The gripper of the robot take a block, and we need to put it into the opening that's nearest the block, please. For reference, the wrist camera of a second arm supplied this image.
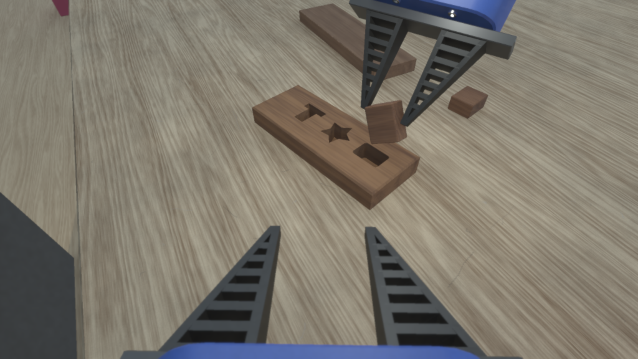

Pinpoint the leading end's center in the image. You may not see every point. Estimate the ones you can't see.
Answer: (388, 140)

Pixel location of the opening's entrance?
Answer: (370, 154)

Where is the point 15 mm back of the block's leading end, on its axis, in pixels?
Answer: (385, 118)

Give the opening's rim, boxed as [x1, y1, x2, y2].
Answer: [351, 142, 390, 168]

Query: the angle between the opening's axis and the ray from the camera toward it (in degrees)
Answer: 48

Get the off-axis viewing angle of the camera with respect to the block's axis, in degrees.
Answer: 80

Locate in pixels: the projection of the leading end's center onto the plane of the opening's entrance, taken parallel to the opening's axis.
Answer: (386, 155)

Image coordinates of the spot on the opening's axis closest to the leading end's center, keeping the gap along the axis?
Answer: (372, 139)

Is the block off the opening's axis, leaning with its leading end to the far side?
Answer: No

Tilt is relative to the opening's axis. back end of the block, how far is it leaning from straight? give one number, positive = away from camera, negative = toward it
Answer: +29°

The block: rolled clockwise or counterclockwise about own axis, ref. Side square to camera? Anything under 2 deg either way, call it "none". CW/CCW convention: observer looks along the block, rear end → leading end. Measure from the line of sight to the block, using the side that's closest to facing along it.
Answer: Clockwise

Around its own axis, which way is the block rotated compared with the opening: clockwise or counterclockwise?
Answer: Counterclockwise
